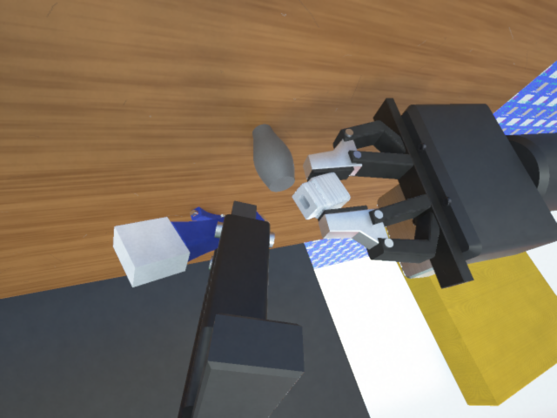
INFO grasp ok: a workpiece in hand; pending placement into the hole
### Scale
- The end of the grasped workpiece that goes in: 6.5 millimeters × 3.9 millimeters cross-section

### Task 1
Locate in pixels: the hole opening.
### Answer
[304, 201]
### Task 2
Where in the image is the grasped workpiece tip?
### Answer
[264, 221]
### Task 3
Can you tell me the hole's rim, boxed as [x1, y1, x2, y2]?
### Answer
[299, 194, 309, 209]
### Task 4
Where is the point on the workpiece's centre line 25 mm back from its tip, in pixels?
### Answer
[215, 233]
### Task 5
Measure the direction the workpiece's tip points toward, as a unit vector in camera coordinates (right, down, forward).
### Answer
[0.72, -0.17, 0.67]
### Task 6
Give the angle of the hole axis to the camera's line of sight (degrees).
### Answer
48.3
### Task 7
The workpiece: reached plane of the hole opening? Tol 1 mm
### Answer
no
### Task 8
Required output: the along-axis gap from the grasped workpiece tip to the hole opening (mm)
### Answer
26.8
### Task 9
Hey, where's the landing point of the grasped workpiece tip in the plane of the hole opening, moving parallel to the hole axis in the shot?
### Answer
[307, 206]
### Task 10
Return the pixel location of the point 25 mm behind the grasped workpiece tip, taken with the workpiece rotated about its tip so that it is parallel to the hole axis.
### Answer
[214, 239]
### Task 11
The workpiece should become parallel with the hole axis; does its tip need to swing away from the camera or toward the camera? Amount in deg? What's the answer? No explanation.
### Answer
5.2 degrees toward
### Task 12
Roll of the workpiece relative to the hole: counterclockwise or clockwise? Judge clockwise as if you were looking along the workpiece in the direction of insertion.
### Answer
counterclockwise
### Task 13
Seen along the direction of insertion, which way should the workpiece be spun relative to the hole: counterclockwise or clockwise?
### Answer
It should be spun clockwise.
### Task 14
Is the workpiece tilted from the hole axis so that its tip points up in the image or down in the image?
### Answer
down
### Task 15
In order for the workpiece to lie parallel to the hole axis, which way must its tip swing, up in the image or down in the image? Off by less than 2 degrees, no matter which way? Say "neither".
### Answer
up
